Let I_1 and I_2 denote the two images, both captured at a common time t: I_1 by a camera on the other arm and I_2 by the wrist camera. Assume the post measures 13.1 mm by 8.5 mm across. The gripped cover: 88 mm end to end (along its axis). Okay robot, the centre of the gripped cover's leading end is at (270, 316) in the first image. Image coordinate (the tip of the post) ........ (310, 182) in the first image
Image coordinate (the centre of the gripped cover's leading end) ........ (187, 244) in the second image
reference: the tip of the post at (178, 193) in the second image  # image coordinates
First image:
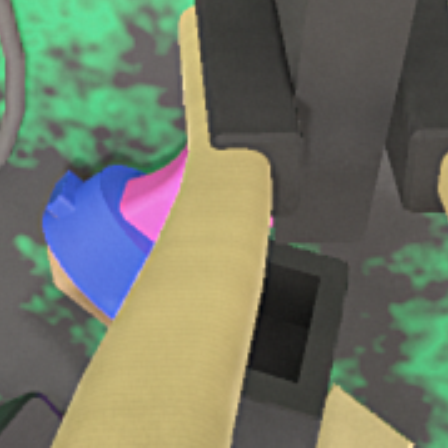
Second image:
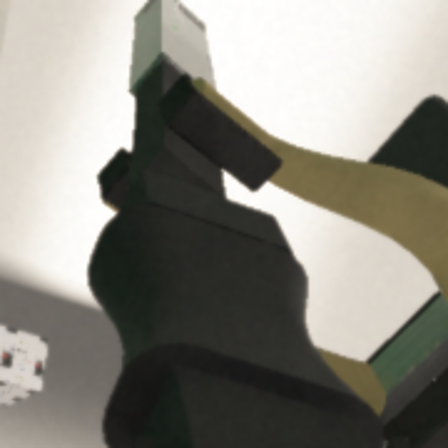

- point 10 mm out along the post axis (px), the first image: (301, 234)
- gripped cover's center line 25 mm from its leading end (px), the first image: (253, 429)
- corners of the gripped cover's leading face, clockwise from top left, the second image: (137, 165), (279, 215), (233, 317), (95, 272)
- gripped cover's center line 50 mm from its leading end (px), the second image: (243, 429)
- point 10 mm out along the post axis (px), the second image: (179, 213)
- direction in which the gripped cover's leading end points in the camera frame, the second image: [-0.08, -0.48, 0.87]
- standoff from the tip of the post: 28.8 mm
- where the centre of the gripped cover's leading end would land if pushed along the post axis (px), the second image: (183, 182)
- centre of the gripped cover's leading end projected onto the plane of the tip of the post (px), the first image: (290, 177)

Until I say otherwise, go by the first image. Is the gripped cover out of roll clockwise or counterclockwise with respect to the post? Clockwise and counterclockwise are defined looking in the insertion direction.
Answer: counterclockwise

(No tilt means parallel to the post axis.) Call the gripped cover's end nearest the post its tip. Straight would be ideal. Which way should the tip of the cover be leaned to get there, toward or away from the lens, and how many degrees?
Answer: Toward the lens, 6°

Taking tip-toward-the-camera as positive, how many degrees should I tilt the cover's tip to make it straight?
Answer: 6 degrees

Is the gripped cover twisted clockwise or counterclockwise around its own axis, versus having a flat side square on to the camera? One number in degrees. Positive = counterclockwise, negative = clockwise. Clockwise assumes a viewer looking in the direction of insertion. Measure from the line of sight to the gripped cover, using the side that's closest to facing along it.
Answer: 5

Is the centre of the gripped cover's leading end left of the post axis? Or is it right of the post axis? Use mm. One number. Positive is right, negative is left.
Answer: -2.0
